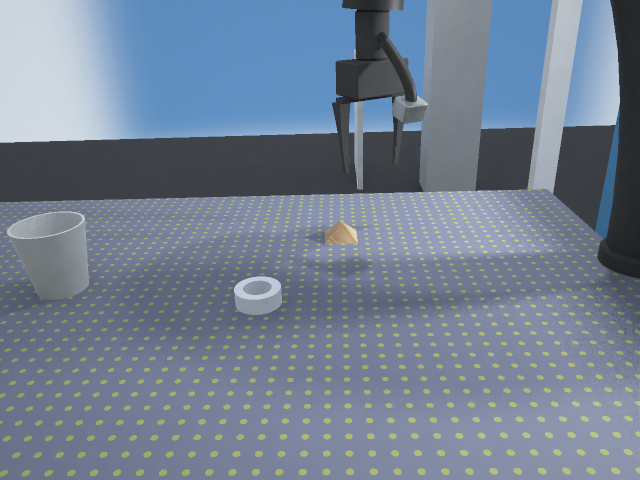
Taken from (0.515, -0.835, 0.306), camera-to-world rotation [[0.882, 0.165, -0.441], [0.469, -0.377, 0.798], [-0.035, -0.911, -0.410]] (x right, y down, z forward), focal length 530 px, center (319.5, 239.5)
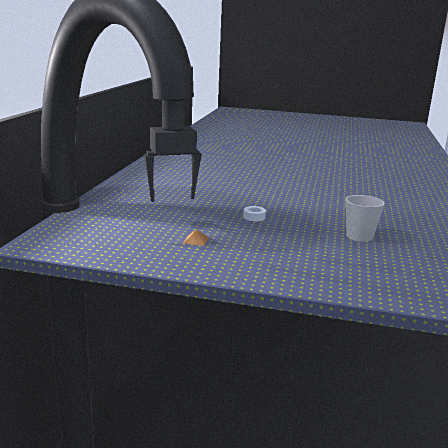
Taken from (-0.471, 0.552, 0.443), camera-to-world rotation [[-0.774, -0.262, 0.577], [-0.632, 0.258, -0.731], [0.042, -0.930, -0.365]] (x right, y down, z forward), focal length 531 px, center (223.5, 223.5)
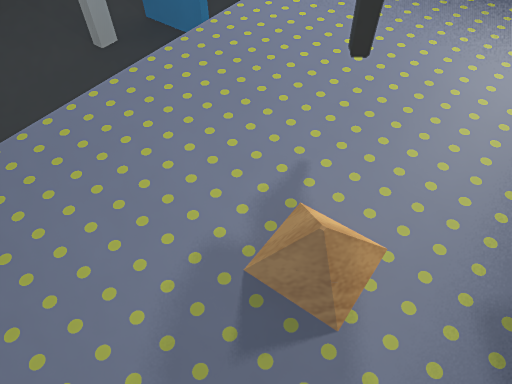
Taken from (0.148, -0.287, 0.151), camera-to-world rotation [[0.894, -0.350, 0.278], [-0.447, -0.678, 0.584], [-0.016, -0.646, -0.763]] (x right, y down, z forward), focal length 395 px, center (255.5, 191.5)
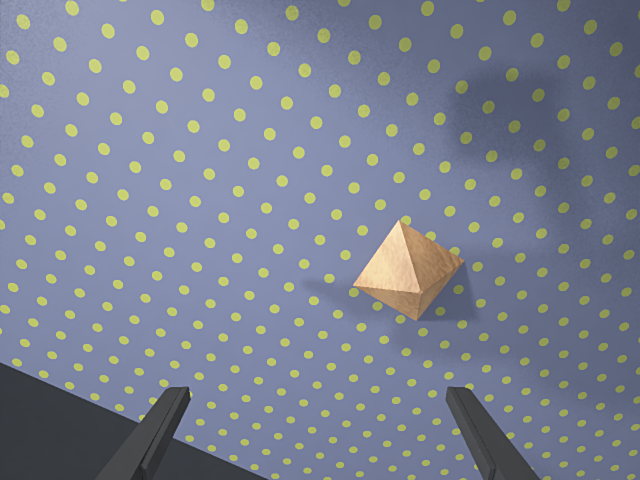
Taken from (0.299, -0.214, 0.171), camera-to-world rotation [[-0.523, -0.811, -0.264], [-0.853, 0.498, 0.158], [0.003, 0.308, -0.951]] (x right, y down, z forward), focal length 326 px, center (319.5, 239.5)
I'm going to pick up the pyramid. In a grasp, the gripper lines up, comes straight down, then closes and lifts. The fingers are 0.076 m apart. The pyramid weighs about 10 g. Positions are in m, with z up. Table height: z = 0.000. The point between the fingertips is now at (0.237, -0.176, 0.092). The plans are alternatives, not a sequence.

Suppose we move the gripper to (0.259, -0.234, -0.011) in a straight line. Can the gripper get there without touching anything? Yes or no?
No

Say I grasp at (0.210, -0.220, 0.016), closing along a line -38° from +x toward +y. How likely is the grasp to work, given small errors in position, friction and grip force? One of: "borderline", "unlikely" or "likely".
unlikely

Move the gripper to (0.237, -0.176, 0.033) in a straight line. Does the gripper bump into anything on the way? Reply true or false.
false

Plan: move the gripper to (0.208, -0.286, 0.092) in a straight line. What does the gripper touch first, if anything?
Nothing
